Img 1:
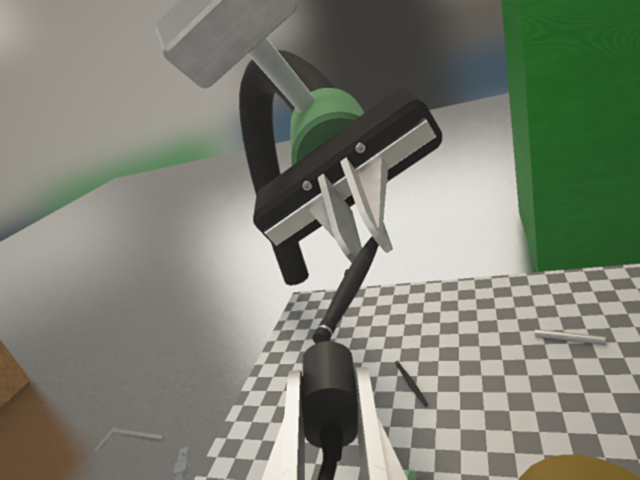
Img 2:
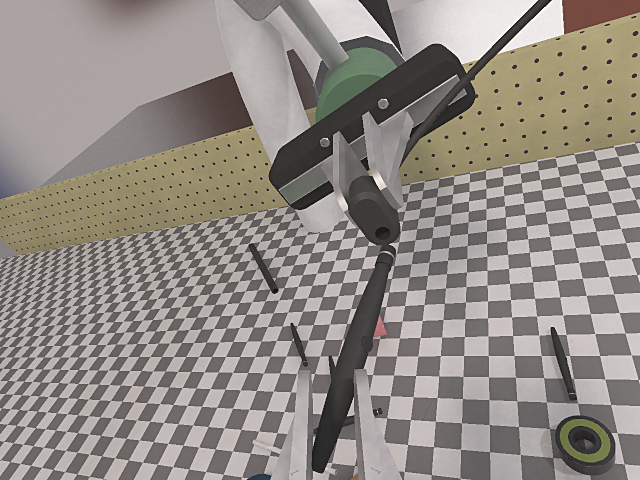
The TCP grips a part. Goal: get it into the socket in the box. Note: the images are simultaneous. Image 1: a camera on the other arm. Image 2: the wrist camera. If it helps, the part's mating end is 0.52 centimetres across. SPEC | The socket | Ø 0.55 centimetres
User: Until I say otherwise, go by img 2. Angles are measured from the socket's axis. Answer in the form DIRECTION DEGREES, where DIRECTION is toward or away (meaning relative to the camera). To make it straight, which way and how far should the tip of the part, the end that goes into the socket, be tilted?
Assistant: away 13
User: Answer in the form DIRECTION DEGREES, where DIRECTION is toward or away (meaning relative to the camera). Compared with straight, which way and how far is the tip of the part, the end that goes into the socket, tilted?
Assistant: toward 13
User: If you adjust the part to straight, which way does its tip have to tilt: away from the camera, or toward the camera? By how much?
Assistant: Away from the camera, 13 degrees
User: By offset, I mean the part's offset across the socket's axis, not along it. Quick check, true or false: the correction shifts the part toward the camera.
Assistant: False
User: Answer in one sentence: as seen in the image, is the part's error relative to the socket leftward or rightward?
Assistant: Its error is rightward.
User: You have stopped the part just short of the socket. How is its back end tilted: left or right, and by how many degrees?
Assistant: Left, 18°
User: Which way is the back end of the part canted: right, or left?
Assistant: It's canted left.
